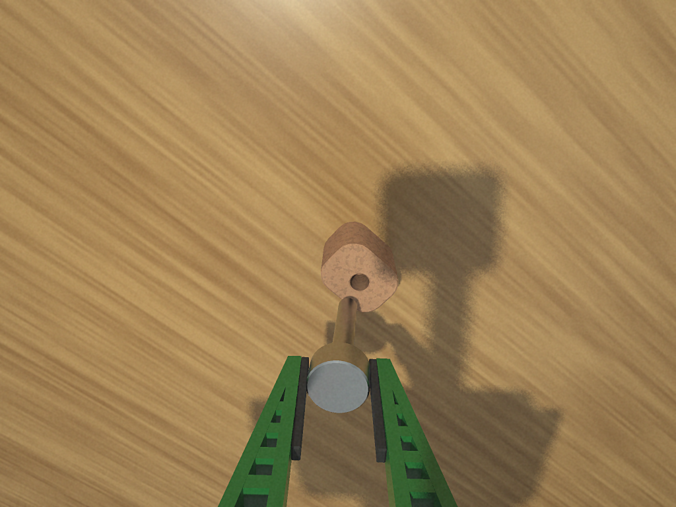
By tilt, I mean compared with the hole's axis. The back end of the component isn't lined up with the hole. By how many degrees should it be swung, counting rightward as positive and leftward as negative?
+3°
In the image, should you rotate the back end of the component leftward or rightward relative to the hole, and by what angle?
Rightward, 3°
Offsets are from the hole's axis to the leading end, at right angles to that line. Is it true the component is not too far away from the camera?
No
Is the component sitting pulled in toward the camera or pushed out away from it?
Pushed out away from the camera, 6.9 mm.
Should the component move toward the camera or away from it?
toward
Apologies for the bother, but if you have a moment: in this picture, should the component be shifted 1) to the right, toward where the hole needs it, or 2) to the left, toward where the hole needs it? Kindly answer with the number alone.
1
